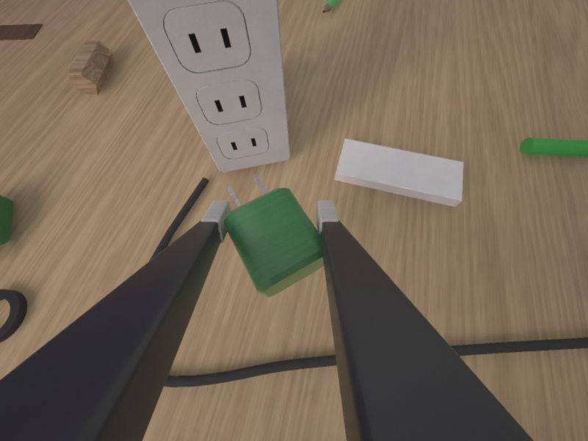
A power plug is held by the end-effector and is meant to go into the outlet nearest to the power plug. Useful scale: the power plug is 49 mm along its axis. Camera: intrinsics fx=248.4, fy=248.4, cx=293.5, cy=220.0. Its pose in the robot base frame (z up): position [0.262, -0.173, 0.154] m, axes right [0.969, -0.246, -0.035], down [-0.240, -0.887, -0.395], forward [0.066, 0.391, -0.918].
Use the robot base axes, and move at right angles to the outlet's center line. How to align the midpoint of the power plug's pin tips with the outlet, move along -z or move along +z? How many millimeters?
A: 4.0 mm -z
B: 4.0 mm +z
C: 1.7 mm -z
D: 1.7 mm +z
D

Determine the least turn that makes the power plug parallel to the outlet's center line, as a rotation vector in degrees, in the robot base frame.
[1, 0, -18]

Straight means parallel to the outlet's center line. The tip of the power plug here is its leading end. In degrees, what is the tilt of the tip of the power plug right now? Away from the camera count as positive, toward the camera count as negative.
+3.4°

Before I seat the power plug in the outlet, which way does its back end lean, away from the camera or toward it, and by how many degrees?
Toward the camera, by 3.4 degrees.

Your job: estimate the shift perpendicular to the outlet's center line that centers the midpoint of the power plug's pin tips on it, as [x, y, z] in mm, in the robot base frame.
[0.2, 0.0, 1.7]

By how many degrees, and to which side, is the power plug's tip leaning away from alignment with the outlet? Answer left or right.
17.6 degrees, left

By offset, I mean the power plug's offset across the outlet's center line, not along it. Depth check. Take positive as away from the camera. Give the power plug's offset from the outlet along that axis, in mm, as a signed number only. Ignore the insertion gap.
+1.7
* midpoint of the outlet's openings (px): (230, 103)
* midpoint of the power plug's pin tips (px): (242, 183)
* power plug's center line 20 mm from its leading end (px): (262, 217)
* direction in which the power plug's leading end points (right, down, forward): [-0.50, -0.78, 0.37]
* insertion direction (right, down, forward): [-0.21, -0.90, 0.39]
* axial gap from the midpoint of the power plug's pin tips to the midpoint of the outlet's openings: 48.7 mm
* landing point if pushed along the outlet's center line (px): (231, 106)
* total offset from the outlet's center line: 1.7 mm
